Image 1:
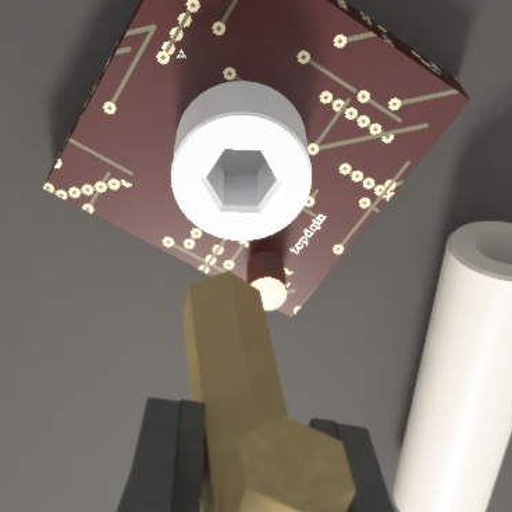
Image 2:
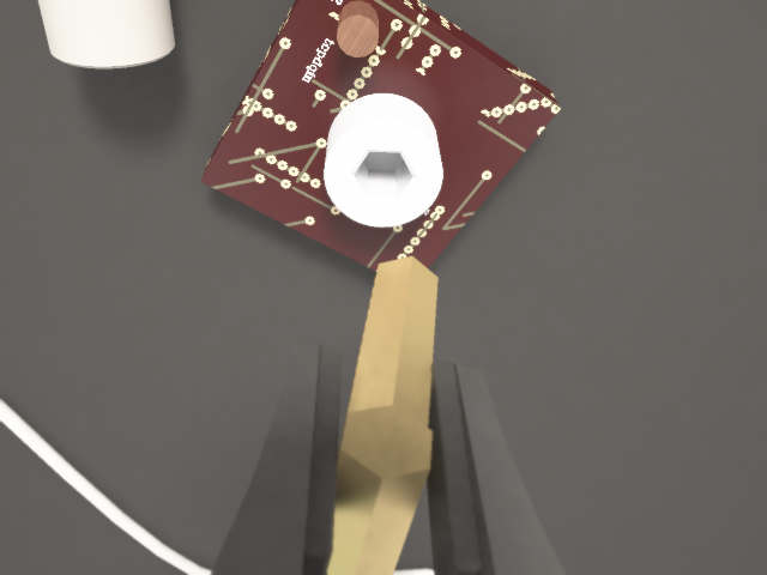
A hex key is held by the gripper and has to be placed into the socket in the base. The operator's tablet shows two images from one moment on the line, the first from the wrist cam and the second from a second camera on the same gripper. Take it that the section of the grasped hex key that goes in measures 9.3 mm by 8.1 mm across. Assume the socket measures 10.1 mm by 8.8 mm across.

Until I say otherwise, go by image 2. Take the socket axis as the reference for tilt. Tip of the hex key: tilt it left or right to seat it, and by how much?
Left by 6°
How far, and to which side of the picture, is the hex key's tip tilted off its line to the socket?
6° to the right
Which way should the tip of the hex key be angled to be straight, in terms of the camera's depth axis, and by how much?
Toward the camera, 5°
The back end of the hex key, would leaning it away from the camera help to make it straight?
Yes
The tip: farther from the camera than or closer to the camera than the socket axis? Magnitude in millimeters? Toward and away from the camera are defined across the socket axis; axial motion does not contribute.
0 mm
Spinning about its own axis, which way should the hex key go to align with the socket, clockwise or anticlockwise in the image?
It should go clockwise.
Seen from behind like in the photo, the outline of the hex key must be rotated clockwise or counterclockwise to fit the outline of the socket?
clockwise
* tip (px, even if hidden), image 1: [220, 300]
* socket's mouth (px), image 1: [241, 180]
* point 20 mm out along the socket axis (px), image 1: [242, 253]
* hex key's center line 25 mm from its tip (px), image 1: [248, 473]
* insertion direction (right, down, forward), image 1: [-0.02, -0.60, 0.80]
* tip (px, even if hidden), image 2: [404, 282]
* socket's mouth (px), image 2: [383, 178]
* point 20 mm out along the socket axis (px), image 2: [385, 243]
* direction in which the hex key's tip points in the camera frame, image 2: [0.10, -0.54, 0.84]
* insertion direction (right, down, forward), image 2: [-0.01, -0.60, 0.80]
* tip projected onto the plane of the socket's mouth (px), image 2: [398, 177]
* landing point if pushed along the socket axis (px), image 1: [224, 181]
